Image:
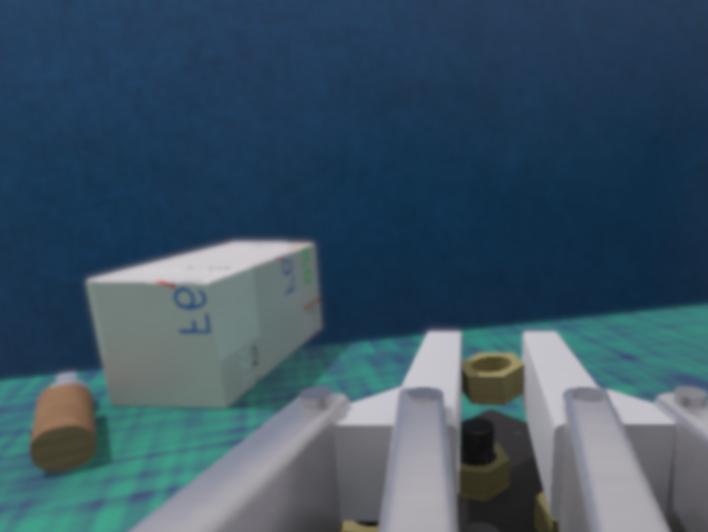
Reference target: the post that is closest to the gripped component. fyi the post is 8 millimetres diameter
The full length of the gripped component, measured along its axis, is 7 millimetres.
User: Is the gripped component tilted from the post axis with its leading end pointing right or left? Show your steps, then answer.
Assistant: Leading end at (493, 392)
10 mm back along its center line: (490, 350)
If it were straight, that would be at (494, 349)
The difference has a component of 4.4 px left
At about 4.63 px/mm, that's 4.4 / 4.63 = 1.0 mm
Its top leans asin(1.0 / 10) = 6° that way, so its leading end points right
Answer: right
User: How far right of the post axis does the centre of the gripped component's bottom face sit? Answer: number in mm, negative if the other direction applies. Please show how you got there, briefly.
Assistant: Leading end at (493, 392), post at (476, 424)
Gap along the axis ≈ 5.2 mm
Pushed straight on, it lands at (493, 413)
Its miss has a component of 16.6 px right
Scale that way ≈ 4.56 px/mm
Offset = 16.6 / 4.56 = 3.6 mm
Answer: 3.6
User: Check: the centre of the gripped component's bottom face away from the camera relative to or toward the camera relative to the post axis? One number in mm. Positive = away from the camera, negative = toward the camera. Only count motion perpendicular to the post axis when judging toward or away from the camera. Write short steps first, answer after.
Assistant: Leading end at (493, 392), post at (476, 424)
Gap along the axis ≈ 5.2 mm
Pushed straight on, it lands at (493, 413)
Its miss has a component of 11.4 px away from the camera
Scale that way ≈ 2.02 px/mm
Offset = 11.4 / 2.02 = 5.6 mm
Answer: 5.6
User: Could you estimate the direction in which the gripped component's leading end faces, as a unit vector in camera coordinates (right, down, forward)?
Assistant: [0.09, 0.94, 0.33]
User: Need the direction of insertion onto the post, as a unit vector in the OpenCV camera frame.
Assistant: [-0.01, 0.96, 0.28]
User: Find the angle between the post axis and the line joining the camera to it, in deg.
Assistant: 64 deg
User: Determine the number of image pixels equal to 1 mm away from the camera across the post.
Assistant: 2.1
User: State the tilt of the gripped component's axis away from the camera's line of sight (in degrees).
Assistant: 64 deg
